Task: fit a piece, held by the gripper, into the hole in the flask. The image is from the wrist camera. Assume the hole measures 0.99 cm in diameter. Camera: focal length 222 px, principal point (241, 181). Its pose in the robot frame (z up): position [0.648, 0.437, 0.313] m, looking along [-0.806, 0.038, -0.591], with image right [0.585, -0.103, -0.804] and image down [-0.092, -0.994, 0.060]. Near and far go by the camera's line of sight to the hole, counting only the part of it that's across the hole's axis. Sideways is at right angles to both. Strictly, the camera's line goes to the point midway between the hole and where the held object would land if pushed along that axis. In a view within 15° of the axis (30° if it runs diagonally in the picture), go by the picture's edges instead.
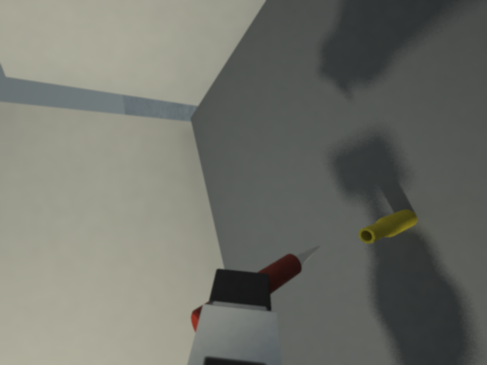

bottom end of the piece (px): (319, 246)
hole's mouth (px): (366, 235)
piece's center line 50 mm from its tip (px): (270, 278)
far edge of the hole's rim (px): (361, 237)
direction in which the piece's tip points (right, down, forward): [0.76, -0.18, 0.62]
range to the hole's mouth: 23.9 cm
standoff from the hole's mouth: 77.2 mm
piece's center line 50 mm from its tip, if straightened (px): (266, 267)
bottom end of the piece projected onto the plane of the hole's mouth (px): (370, 226)
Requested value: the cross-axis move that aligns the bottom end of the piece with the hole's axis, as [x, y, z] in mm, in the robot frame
[-4.4, -8.9, 0.0]
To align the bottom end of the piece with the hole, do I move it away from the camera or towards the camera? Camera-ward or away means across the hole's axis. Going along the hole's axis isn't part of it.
away
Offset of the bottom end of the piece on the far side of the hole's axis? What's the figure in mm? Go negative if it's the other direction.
-7.9
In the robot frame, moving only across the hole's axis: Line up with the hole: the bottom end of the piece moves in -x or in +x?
-x
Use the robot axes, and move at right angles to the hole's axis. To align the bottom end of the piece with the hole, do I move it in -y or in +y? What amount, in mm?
-y, 8.9 mm
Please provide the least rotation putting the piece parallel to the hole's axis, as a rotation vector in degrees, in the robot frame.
[-7, -2, 0]
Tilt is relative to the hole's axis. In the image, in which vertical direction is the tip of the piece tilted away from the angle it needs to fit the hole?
Up
